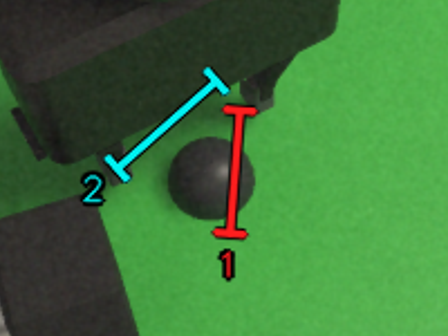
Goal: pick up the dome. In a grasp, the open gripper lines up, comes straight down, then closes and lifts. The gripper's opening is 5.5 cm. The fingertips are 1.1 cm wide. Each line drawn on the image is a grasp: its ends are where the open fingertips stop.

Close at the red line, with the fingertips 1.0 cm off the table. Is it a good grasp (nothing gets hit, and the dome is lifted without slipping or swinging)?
No
